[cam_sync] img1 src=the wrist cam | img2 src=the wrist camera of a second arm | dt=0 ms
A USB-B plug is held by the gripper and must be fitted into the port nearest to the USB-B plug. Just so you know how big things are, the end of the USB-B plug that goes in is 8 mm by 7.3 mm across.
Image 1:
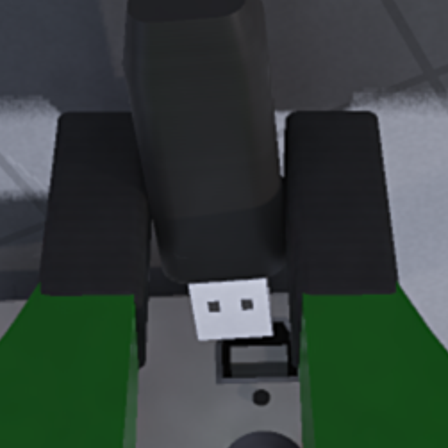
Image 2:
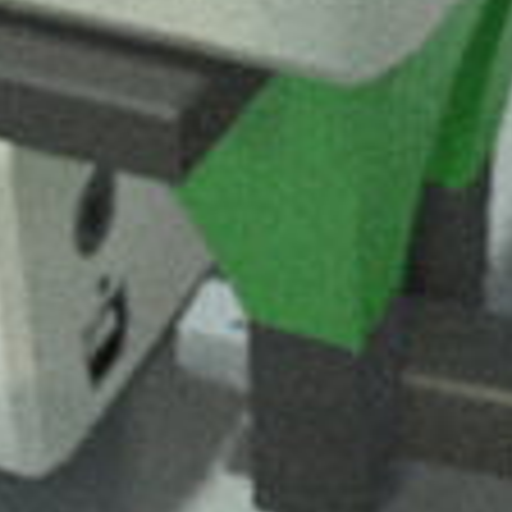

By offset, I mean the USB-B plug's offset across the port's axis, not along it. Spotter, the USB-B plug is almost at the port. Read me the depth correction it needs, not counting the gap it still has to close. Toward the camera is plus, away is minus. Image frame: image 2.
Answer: +1.1 mm
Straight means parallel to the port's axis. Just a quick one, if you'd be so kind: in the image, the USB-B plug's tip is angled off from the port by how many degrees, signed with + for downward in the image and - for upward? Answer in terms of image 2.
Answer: +3°
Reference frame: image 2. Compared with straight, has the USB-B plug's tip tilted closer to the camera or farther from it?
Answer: Closer to the camera.
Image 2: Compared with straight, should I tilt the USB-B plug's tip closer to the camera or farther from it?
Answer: Farther from the camera.
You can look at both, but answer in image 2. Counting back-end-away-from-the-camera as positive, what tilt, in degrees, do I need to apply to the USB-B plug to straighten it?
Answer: -3 degrees
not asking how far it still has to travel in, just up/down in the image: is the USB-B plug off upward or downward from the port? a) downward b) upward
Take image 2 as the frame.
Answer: b
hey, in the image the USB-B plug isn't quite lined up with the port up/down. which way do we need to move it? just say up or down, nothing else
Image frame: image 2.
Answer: down
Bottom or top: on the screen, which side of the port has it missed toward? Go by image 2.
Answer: top
